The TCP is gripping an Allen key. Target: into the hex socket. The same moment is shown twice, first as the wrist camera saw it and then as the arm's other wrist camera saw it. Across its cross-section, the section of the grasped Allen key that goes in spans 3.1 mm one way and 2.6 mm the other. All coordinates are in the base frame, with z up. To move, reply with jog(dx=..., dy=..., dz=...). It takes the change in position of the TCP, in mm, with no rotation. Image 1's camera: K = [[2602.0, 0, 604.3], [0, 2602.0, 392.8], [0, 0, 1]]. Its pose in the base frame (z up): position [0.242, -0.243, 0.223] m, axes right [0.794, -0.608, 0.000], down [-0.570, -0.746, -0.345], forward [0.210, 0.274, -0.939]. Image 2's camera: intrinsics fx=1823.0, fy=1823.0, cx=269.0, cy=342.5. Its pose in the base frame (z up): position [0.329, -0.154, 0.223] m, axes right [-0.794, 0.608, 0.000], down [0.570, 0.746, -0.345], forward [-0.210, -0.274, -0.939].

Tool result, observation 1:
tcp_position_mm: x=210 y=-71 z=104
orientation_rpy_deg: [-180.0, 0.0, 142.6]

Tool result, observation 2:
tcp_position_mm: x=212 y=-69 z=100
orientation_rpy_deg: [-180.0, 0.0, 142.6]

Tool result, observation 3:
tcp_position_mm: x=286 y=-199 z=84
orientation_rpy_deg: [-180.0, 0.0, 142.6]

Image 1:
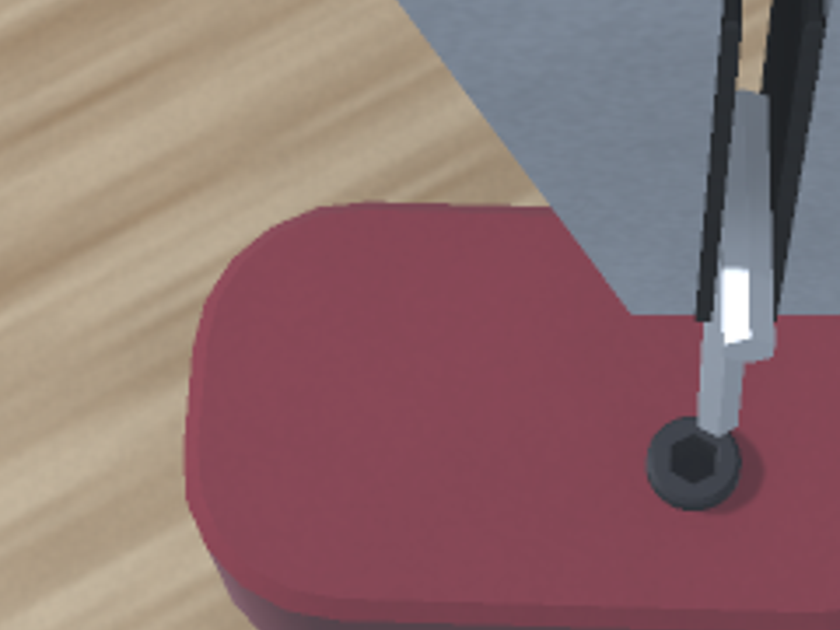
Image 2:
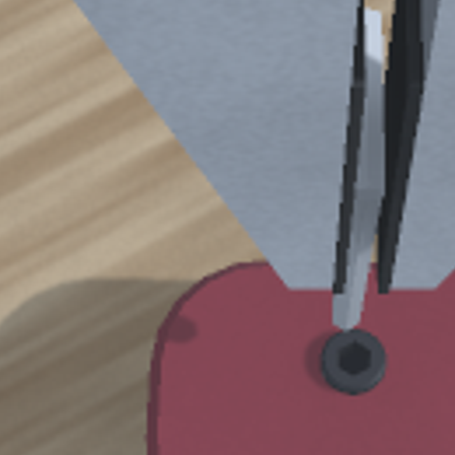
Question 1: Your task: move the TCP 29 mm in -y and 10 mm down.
jog(dx=0, dy=-29, dz=-10)
